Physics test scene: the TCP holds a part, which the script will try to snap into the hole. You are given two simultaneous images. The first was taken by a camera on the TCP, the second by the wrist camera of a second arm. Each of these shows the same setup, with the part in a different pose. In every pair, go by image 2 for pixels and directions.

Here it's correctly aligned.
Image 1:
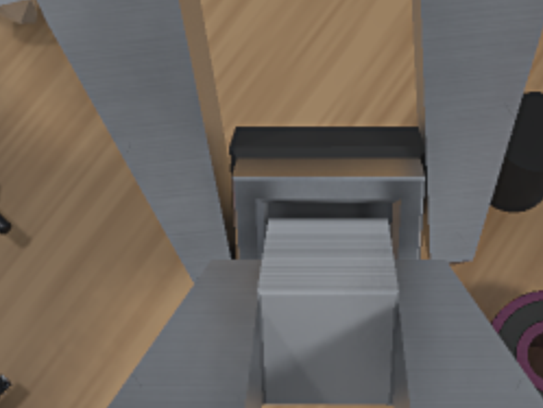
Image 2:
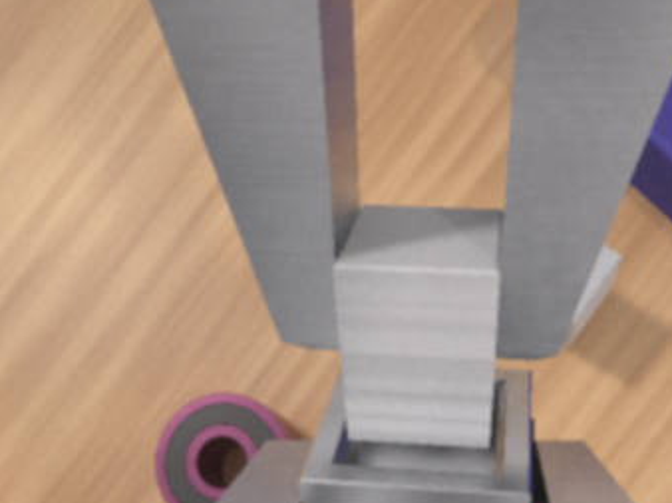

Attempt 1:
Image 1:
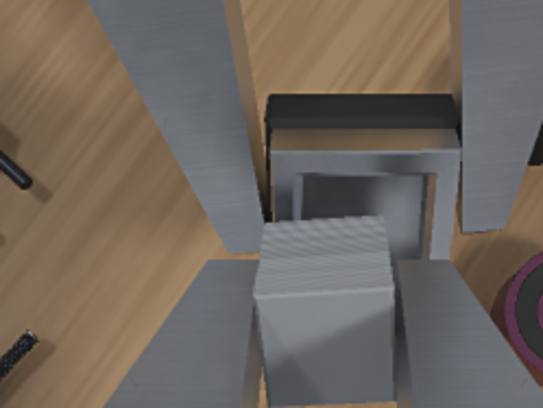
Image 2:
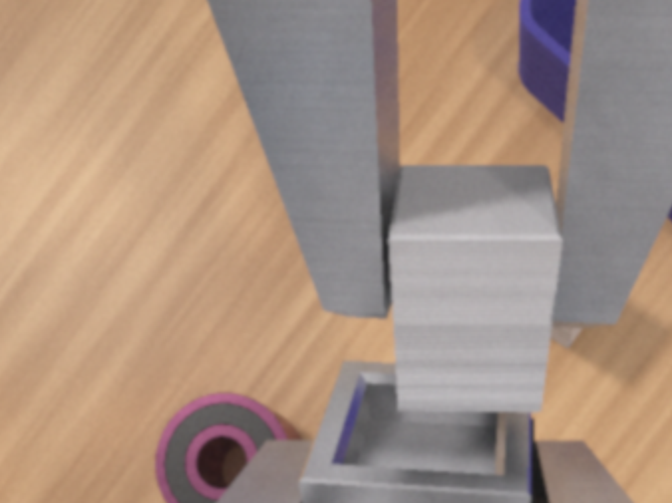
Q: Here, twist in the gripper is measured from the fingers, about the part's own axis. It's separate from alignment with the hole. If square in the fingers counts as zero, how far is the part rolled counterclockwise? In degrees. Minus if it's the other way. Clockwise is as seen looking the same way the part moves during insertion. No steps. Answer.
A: 4

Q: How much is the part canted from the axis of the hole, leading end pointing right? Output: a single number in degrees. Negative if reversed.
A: 0

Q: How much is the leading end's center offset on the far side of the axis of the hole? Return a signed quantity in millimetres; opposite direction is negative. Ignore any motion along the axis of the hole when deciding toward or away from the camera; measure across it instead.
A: 2.4

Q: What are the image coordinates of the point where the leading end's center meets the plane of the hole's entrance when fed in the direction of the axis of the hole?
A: (467, 410)

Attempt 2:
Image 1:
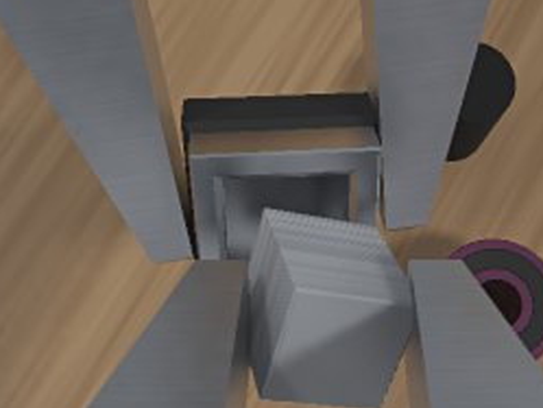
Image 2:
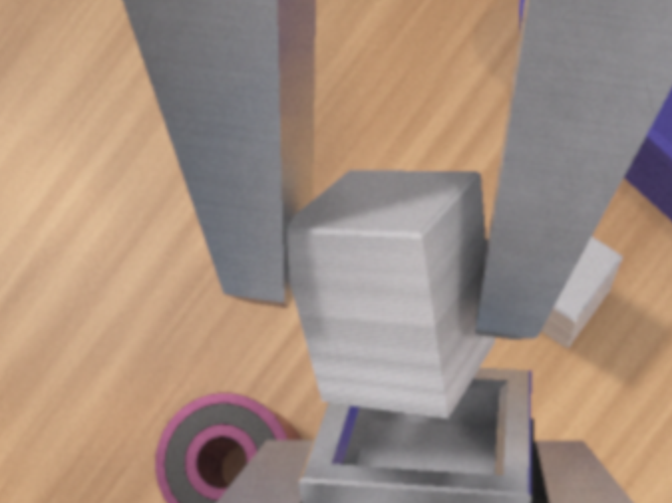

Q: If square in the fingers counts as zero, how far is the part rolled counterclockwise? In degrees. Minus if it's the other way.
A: -17

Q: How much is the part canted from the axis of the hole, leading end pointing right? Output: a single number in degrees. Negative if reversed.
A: 7

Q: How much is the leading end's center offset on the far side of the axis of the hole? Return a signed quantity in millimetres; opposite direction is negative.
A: 2.8

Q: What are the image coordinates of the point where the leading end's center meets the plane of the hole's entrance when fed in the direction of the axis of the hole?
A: (412, 408)

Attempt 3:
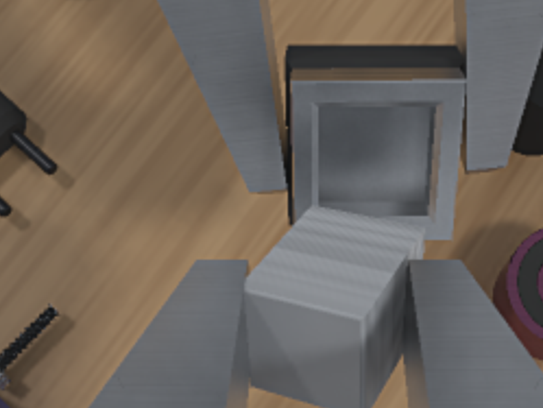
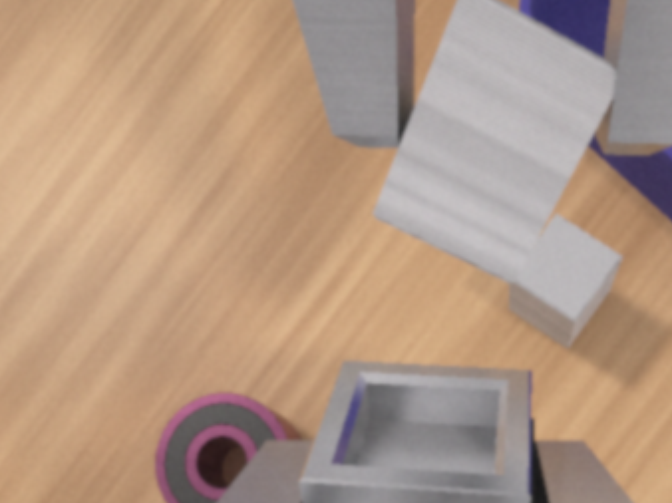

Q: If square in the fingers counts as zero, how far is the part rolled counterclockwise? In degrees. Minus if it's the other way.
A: 2

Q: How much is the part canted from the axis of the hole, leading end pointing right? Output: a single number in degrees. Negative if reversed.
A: -25

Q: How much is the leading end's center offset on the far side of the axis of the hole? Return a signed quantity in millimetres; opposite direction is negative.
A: 8.2

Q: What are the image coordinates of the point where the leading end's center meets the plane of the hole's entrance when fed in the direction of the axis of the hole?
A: (445, 389)

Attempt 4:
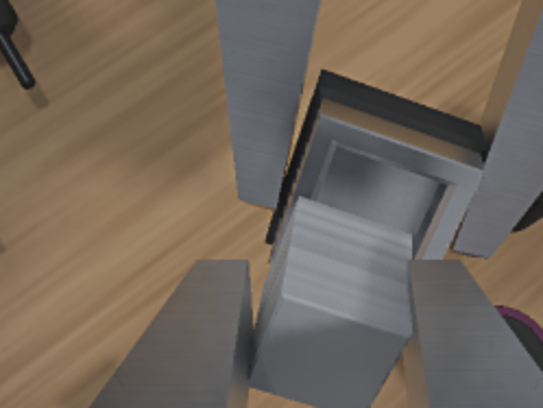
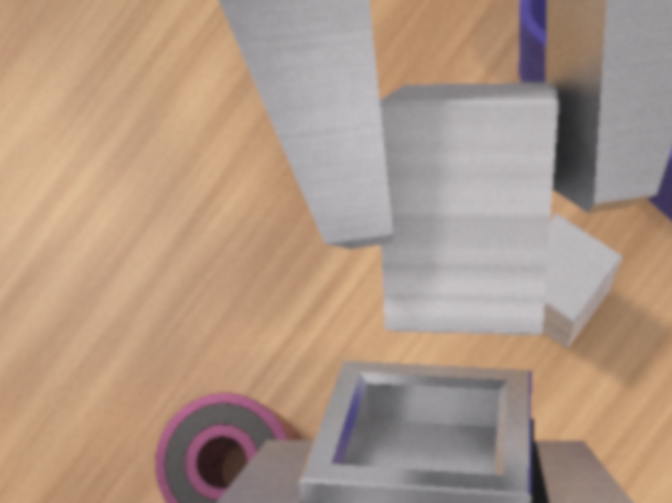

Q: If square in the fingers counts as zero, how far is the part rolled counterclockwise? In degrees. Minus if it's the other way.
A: -20

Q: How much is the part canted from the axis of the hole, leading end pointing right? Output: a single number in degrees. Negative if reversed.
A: 1

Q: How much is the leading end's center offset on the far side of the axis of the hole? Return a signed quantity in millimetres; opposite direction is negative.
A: 0.8

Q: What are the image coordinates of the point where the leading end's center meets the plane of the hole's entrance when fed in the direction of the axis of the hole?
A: (465, 416)

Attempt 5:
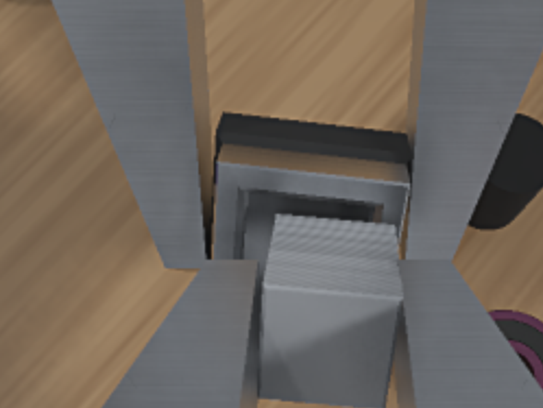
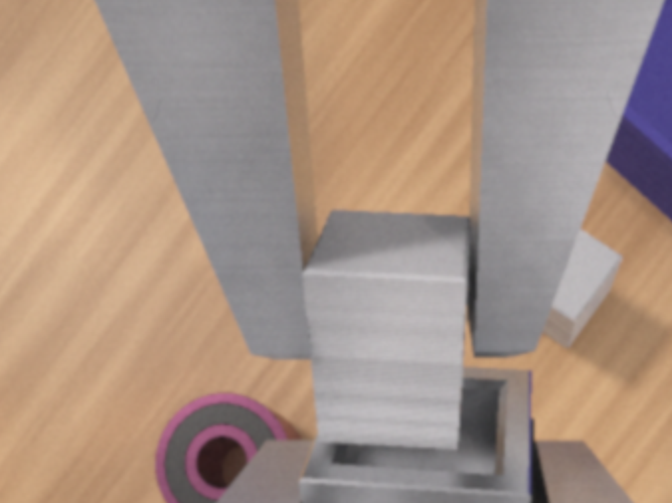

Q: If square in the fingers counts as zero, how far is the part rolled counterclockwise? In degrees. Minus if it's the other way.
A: -5

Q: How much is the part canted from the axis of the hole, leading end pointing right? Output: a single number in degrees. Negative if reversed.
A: -1

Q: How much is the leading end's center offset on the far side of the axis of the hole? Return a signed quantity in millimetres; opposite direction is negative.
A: 1.4

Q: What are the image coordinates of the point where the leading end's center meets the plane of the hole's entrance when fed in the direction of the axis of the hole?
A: (395, 414)
